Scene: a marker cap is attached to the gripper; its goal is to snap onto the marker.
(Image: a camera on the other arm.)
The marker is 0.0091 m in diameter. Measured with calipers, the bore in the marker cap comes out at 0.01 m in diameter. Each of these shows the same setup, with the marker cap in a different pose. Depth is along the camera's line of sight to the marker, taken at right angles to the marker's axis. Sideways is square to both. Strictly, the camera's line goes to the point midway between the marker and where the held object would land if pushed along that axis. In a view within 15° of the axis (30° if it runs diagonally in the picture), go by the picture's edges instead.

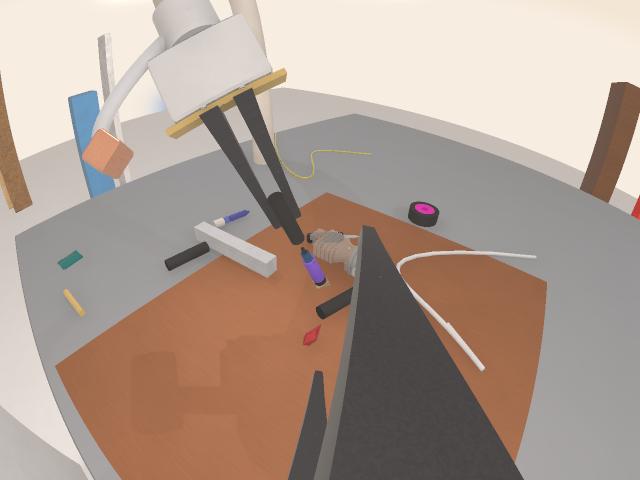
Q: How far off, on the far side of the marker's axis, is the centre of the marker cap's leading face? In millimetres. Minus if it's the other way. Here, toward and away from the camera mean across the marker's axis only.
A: 4

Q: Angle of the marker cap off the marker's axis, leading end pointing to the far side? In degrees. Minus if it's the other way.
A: 5

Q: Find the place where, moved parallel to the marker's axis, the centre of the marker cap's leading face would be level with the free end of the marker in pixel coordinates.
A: (301, 245)

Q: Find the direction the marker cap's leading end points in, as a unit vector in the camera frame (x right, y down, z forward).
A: [0.29, 0.61, 0.74]

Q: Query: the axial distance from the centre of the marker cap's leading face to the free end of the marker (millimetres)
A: 9 mm

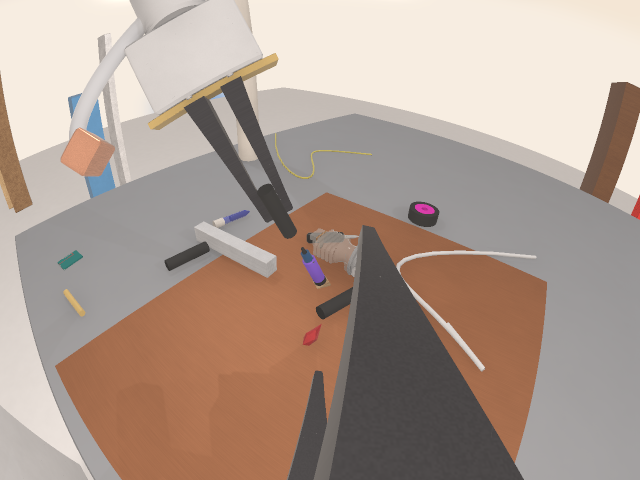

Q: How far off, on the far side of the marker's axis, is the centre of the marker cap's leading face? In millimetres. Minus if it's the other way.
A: 4

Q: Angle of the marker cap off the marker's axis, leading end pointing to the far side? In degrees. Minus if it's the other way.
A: 5

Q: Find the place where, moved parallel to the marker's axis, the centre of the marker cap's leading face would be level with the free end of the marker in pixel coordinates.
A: (298, 247)

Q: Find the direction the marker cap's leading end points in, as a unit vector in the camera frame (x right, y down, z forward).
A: [0.30, 0.60, 0.74]

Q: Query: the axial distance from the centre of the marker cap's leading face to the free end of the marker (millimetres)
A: 19 mm
